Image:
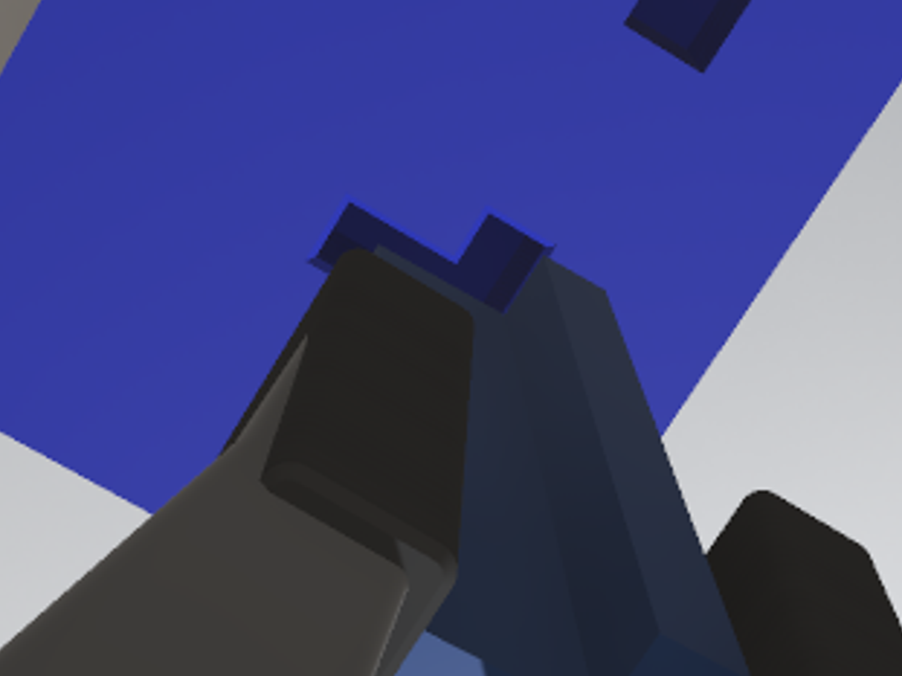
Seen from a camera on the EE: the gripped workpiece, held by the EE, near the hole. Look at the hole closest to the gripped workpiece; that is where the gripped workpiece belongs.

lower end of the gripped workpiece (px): (454, 327)
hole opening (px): (414, 279)
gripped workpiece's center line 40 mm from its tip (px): (499, 599)
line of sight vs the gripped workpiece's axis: 20°
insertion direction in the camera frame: [-0.03, -0.30, 0.95]
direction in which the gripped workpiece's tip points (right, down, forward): [-0.08, -0.35, 0.93]
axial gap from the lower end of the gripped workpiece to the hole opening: 26 mm
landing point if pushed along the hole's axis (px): (453, 233)
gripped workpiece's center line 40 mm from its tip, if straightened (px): (457, 559)

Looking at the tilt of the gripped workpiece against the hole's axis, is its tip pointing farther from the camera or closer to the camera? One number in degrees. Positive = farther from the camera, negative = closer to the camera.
-3

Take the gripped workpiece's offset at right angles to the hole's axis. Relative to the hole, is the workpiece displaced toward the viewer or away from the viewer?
Toward the viewer

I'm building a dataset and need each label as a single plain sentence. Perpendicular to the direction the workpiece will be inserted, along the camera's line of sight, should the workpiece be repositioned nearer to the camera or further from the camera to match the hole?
It should be repositioned further from the camera.

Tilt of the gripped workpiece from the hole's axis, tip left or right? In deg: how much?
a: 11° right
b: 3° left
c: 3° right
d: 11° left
b

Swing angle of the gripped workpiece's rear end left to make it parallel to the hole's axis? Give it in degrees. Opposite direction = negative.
3
